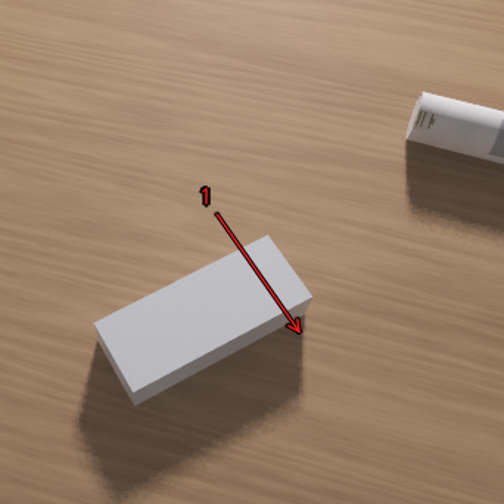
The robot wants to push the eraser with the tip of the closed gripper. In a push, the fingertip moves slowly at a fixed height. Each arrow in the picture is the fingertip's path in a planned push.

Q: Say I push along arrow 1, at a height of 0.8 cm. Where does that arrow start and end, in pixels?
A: From (216, 213) to (299, 331)

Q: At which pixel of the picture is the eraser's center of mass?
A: (202, 318)

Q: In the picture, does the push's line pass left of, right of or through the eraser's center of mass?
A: Right of it

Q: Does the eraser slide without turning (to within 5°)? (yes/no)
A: no
